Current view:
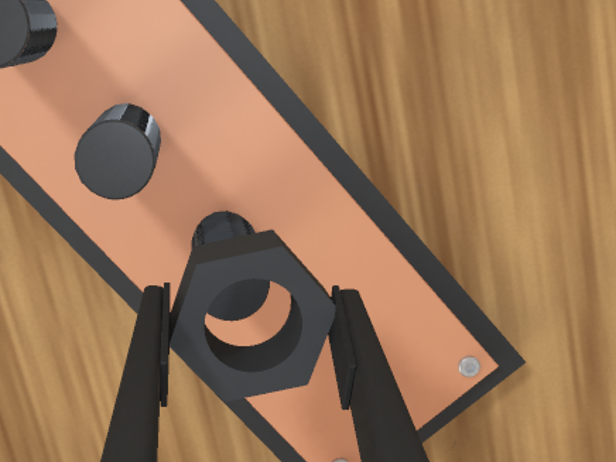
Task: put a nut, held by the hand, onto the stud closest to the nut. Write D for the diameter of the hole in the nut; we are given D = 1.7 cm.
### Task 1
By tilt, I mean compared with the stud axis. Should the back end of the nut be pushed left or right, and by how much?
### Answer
Left, 2°
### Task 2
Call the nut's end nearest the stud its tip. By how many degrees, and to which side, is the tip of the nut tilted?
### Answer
2° to the left
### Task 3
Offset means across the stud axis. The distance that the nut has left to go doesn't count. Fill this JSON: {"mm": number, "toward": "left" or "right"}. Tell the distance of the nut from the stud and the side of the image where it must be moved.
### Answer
{"mm": 2.0, "toward": "left"}
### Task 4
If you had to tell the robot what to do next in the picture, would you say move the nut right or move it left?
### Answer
I'd say move it left.
